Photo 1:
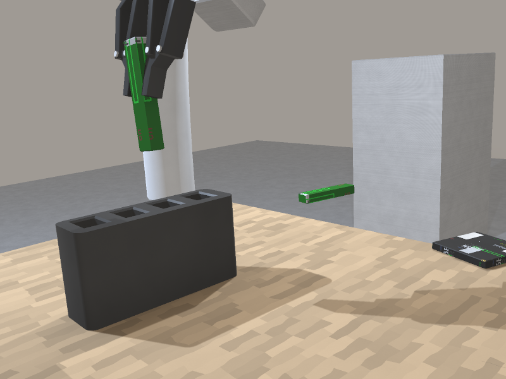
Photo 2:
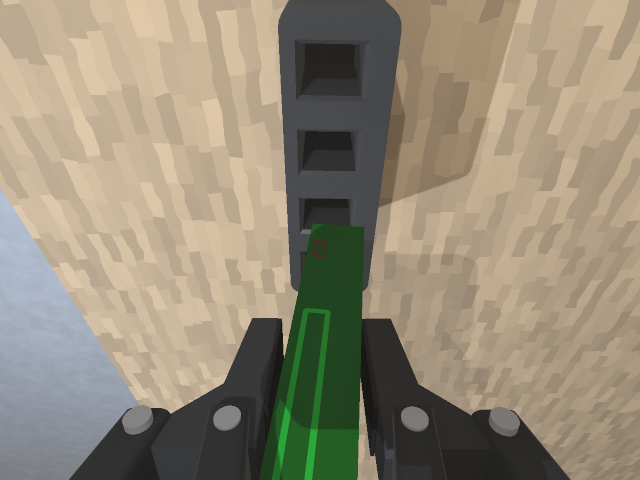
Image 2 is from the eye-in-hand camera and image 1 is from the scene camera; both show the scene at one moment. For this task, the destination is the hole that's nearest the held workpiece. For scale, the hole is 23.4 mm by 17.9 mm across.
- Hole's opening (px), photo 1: (165, 203)
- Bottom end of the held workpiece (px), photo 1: (152, 150)
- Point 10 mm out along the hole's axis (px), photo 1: (164, 191)
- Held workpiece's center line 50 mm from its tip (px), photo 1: (142, 84)
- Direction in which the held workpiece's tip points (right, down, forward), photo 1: [0.12, 0.98, 0.14]
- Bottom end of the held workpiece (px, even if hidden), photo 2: (337, 237)
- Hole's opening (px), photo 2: (329, 153)
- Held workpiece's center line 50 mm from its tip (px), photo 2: (322, 369)
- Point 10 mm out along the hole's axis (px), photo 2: (329, 164)
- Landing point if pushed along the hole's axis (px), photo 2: (334, 173)
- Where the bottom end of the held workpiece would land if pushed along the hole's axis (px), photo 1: (157, 206)

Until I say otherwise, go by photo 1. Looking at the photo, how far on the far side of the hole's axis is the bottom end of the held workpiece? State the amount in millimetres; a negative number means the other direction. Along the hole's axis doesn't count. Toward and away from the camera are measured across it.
-7.0

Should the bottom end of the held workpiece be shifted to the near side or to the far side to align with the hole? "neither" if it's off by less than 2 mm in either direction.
Far side

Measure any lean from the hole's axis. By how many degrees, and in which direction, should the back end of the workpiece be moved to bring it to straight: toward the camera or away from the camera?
5°, toward the camera

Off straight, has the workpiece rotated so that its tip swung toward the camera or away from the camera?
Toward the camera

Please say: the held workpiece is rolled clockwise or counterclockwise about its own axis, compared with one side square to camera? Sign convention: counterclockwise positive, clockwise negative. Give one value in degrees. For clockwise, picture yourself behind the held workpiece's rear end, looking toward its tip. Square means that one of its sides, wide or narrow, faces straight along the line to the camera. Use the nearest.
31

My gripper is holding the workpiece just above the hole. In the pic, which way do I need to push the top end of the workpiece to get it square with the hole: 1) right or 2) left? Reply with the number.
1

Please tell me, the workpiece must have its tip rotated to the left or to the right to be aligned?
To the left.

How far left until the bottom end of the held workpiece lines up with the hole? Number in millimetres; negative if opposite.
-6.5

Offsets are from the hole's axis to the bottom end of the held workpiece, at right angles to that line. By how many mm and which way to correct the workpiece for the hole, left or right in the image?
6.5 mm right

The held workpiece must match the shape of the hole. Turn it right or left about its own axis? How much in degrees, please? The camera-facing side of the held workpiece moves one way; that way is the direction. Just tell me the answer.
Left, 1°

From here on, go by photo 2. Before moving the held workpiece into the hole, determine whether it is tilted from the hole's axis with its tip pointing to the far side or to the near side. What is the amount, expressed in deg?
Far side, 1°

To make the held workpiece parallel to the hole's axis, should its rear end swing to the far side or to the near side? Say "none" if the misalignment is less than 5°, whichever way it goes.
none
